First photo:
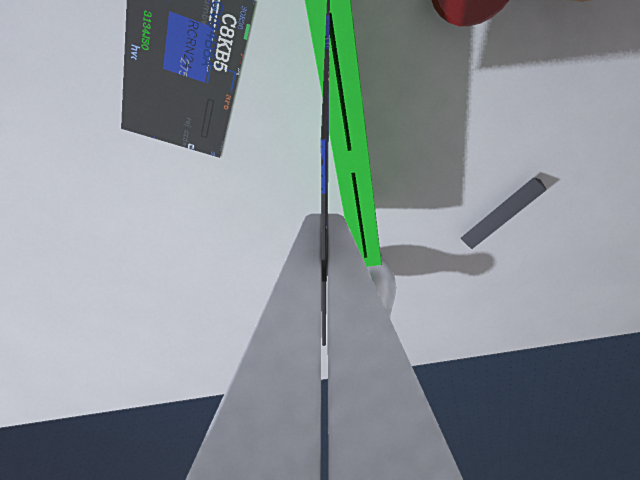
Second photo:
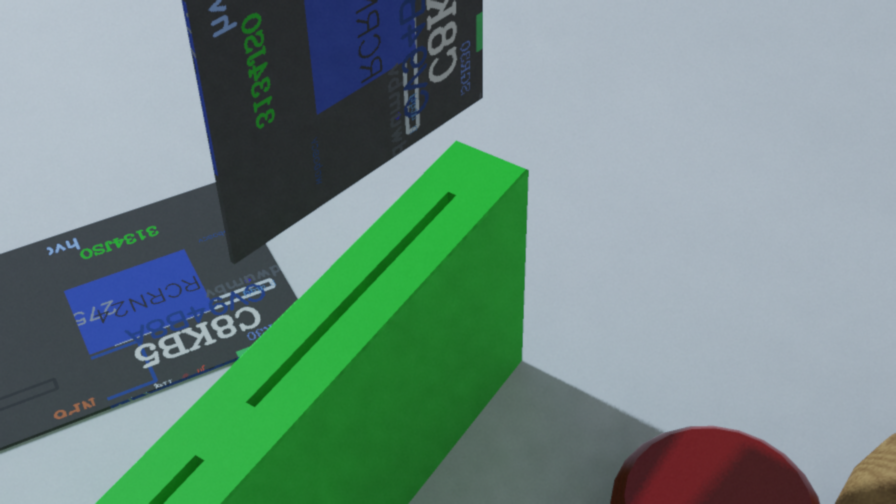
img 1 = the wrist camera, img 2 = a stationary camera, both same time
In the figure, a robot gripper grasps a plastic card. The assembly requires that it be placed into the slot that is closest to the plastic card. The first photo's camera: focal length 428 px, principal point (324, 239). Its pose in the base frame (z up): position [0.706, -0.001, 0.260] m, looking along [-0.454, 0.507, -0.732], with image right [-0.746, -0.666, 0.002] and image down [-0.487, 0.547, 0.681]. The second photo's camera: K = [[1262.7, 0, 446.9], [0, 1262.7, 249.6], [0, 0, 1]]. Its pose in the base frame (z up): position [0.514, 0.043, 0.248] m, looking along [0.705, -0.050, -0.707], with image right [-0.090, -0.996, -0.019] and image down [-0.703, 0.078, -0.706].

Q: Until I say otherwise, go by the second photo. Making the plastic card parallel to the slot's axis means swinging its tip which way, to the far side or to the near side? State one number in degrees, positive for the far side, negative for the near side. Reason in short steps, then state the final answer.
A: If it were straight, the plastic card would be seen about 49° from end-on
It's seen about 50° from end-on
Its tail end leans 50 - 49 = 1° to the far side, so its tip points to the near side
=> 1

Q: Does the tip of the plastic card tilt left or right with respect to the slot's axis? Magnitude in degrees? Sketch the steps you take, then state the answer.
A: Tip at (365, 175)
20 mm back along its center line: (357, 70)
If it were straight, that would be at (356, 72)
The difference has a component of 0.7 px right
At about 6.87 px/mm, that's 0.7 / 6.87 = 0.1 mm
Its tail end leans asin(0.1 / 20) = 0° that way
=> 0°

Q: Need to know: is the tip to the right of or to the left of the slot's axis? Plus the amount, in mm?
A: Right, 2.7 mm

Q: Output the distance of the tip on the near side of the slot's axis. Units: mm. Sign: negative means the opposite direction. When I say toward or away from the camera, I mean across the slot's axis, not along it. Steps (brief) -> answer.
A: The second photo: tip at (365, 175), slot at (359, 290)
The first photo: tip at (327, 87), slot at (340, 89)
Let g be the gap along the axis, d the offset away from the second photo's camera, and s the offset to the right in the second photo
s ≈ 2.7 mm
In the second photo it looks 18.0 mm out along the axis: 0.69 g + 0.73 d - 0.01 s = 18.0
In the first photo it looks -0.9 mm out along the axis: 0.4 g - 0.66 d - 0.64 s = -0.9
Solving: g = 16.7 mm, d = 8.9 mm
=> -8.9

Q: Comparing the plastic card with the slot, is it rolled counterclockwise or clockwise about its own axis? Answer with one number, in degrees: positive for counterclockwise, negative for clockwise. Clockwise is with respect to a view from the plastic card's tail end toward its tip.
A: -10
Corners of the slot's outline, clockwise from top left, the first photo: (326, 14), (331, 14), (351, 149), (347, 150)
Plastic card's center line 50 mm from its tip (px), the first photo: (326, 165)
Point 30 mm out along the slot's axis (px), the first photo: (343, 127)
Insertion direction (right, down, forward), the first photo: [0.00, -0.68, 0.73]
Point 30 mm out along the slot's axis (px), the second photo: (344, 148)
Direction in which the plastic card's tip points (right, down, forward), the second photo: [0.02, 0.73, 0.69]
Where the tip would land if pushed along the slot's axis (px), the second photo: (372, 250)
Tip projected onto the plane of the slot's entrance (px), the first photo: (327, 69)
